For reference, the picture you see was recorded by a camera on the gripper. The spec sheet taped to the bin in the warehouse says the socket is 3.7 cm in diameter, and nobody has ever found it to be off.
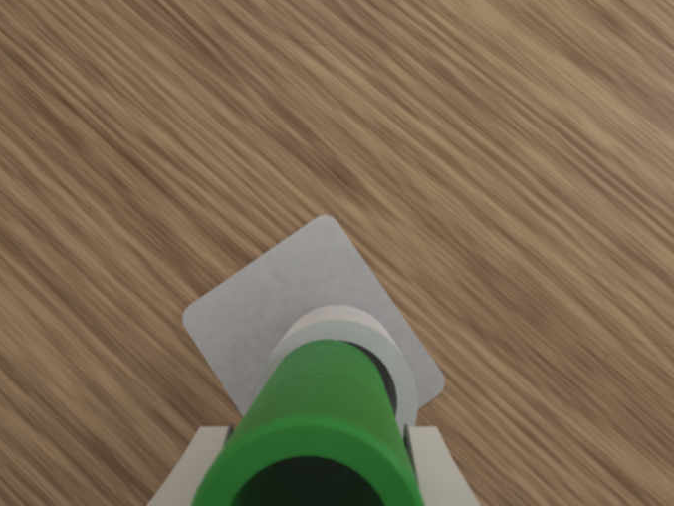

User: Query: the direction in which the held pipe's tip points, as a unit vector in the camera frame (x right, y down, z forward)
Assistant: [0.01, 0.12, 0.99]

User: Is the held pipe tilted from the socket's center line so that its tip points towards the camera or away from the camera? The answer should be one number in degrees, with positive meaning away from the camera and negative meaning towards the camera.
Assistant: +1

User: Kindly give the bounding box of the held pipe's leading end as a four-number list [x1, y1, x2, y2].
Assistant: [267, 339, 385, 462]

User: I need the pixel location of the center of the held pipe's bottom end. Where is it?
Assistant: (326, 399)

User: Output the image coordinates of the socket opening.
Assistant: (336, 402)

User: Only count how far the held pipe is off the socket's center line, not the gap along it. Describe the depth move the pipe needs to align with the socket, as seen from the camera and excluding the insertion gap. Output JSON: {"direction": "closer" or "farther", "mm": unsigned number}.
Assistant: {"direction": "farther", "mm": 1}

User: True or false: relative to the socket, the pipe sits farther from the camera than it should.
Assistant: False

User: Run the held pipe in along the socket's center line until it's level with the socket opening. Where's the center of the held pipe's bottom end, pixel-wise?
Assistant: (326, 398)

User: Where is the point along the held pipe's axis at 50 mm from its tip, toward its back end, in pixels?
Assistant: (317, 466)

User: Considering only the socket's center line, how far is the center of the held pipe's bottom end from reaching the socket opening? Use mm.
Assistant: 2 mm
